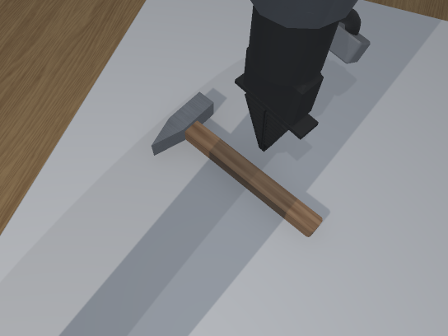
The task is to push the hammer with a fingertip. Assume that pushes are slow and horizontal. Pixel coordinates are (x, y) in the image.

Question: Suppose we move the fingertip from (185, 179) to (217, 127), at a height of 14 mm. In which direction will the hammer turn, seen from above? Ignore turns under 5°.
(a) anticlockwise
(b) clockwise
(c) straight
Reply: a
